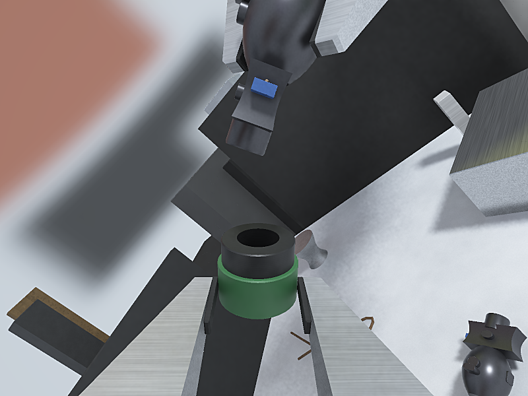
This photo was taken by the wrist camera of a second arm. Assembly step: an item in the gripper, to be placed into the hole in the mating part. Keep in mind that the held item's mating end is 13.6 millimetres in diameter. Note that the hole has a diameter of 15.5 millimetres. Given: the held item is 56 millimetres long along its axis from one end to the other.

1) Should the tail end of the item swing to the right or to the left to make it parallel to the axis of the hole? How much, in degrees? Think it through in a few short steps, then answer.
Tip at (244, 149)
30 mm back along its center line: (274, 59)
If it were straight, that would be at (243, 50)
The difference has a component of 31.5 px to the right
At about 3.22 px/mm, that's 31.5 / 3.22 = 9.8 mm
Its tail end leans asin(9.8 / 30) = 19° that way, so its tip points to the left
So: 19° left
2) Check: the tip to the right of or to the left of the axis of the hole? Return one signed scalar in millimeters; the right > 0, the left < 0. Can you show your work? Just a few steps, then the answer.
Tip at (244, 149), hole at (258, 237)
Gap along the axis ≈ 31.8 mm
Pushed straight in, it lands at (245, 236)
Its miss has a component of 13.0 px to the left
Scale that way ≈ 2.74 px/mm
Offset = 13.0 / 2.74 = 4.7 mm
So: -4.7
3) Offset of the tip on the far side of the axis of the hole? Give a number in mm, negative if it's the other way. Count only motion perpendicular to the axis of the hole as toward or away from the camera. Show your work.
Tip at (244, 149), hole at (258, 237)
Gap along the axis ≈ 31.8 mm
Pushed straight in, it lands at (245, 236)
Its miss has a component of 1.2 px further from the camera
Scale that way ≈ 1.19 px/mm
Offset = 1.2 / 1.19 = 1.0 mm
So: +1.0
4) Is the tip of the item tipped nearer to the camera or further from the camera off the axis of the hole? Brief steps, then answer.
If it were straight, the item would be seen about 80° from end-on
It's seen about 89° from end-on
Its tail end leans 89 - 80 = 9° further from the camera, so its tip points nearer to the camera
So: Nearer
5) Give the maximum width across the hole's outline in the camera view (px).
43
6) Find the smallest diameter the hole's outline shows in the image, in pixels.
19
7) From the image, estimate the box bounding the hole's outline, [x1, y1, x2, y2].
[236, 228, 279, 247]
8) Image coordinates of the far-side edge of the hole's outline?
(257, 228)
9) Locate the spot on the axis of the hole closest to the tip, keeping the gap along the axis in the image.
(258, 150)
